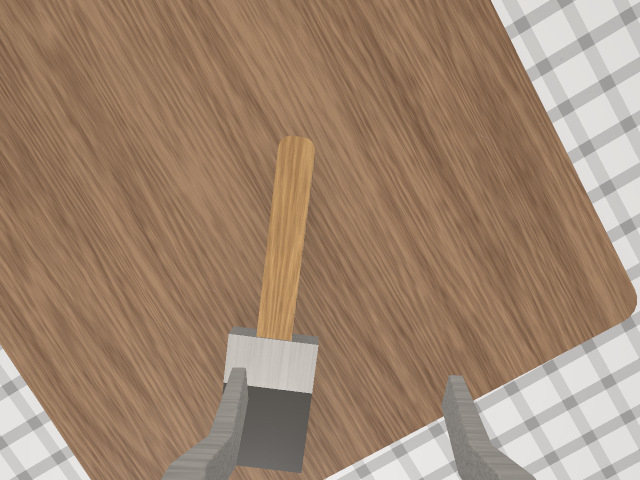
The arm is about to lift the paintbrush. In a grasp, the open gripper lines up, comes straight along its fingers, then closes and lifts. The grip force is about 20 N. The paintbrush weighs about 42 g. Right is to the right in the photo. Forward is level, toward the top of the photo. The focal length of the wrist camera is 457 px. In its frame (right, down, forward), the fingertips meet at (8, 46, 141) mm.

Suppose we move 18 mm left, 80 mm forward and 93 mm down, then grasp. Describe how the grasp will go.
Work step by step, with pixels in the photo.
Open fingertips: (237, 147) and (361, 152)
Their height above the table: 9 mm
Way in: clear.
The fingers overlap it by 6 mm from their tips.
Width at the pads: 18 mm
Once gripped, the pads press on it head-on.
Weight: about 42 g
Center of mass: (274, 337)
The pads can hold that.
Answer: It's held firmly, and lifts cleanly.

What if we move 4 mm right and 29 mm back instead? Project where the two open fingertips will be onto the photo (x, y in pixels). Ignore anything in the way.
(262, 471) and (455, 478)

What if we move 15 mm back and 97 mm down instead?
(277, 332) and (393, 336)

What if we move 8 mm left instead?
(222, 384) and (420, 391)
